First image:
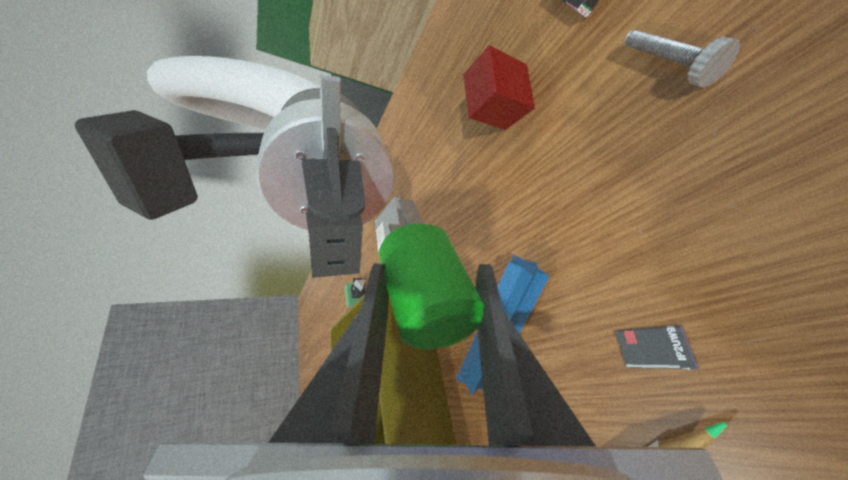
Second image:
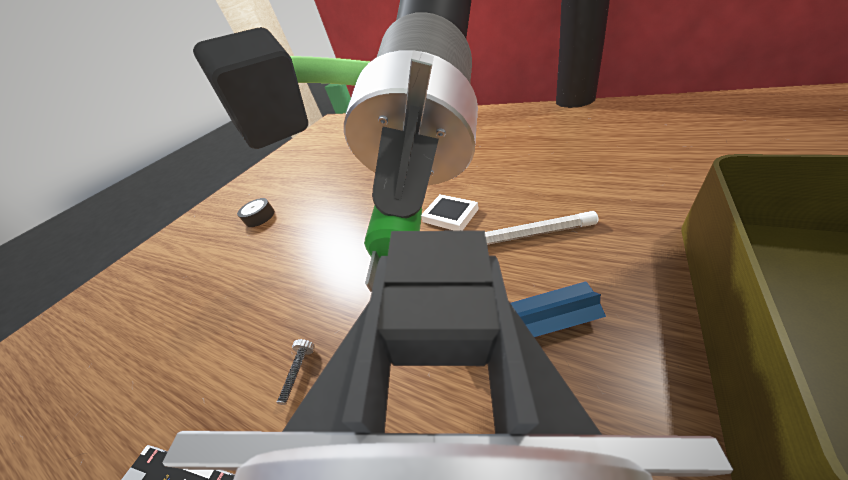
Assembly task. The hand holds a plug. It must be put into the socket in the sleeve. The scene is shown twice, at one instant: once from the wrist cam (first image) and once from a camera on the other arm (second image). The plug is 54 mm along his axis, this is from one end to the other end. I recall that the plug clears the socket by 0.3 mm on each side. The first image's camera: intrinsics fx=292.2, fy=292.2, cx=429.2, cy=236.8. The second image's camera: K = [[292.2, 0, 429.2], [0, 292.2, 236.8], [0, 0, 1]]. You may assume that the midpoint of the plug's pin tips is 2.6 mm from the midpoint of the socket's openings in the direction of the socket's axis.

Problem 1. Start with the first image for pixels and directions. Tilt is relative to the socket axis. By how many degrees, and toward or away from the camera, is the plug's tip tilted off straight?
3 degrees, toward the camera.
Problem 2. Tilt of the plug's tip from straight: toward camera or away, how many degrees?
Toward, 3°
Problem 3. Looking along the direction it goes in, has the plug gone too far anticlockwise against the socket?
No
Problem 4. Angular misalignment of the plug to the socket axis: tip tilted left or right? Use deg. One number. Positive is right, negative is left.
0
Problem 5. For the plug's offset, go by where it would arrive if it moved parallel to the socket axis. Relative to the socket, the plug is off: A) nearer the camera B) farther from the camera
A
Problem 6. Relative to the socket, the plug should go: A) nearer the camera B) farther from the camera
B
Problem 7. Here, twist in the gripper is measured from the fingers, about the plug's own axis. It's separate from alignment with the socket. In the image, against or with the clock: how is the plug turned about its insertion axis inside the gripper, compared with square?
with the clock
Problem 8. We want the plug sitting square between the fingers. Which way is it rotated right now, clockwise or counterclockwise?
Right now it's rotated clockwise, by 23°.
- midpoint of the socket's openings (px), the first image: (336, 252)
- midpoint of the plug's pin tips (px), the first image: (400, 213)
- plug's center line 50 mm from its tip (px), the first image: (442, 318)
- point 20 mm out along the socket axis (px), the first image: (340, 288)
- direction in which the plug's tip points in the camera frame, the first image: [-0.31, -0.67, 0.67]
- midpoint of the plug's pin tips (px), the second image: (383, 287)
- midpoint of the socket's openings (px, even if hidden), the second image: (437, 252)
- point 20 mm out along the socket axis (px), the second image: (437, 212)
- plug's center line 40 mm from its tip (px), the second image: (396, 219)
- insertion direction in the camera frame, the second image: [-0.01, 0.73, -0.68]
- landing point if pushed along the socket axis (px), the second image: (382, 292)
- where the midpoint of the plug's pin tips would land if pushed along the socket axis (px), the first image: (399, 209)
